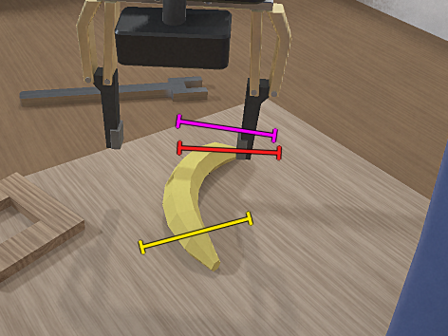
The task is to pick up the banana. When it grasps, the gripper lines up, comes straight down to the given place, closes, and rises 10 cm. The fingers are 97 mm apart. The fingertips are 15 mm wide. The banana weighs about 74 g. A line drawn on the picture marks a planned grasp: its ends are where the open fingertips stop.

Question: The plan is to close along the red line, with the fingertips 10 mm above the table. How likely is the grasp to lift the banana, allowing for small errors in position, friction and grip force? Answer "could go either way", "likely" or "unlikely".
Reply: unlikely
